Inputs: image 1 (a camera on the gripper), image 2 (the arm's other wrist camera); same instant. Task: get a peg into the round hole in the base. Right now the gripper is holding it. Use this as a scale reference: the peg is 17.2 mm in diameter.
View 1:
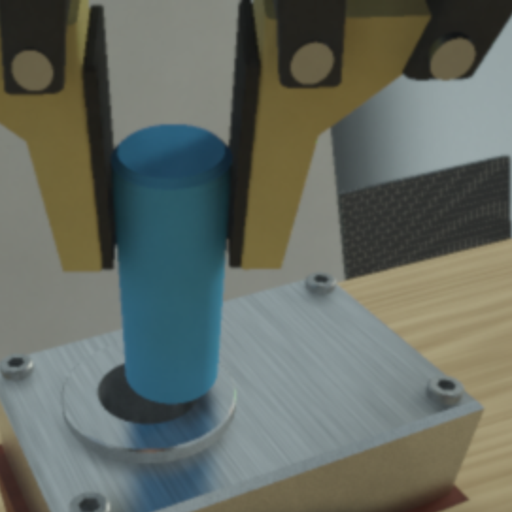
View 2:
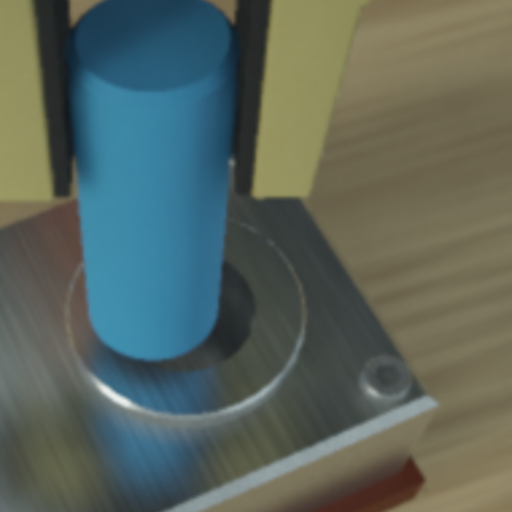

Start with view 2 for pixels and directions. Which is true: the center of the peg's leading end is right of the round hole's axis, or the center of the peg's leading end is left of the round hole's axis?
Left

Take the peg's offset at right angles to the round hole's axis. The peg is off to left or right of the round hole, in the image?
Left

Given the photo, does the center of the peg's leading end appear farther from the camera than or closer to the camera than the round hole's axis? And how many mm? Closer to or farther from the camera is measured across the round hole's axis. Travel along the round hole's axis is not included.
Closer, 2 mm

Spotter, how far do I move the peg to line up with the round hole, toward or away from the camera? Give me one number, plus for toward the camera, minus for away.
-2 mm

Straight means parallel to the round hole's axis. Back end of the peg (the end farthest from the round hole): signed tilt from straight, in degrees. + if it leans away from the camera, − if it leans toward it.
6°

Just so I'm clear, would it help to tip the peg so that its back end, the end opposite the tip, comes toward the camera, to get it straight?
Yes
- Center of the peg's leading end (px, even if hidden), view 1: (171, 374)
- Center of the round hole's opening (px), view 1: (148, 389)
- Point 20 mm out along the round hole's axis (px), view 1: (145, 298)
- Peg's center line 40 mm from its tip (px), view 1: (171, 175)
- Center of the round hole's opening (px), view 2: (185, 309)
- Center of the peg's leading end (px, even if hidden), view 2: (153, 311)
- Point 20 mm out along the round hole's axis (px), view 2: (188, 222)
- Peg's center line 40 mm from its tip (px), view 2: (152, 69)
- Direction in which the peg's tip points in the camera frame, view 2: [0.04, 0.48, 0.88]
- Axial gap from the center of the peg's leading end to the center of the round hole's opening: 2 mm
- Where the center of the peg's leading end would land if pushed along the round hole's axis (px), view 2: (153, 320)
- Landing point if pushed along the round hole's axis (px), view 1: (171, 384)

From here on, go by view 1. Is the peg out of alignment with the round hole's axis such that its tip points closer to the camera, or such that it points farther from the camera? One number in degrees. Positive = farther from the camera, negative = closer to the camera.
6

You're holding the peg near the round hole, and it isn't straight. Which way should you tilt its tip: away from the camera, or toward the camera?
toward
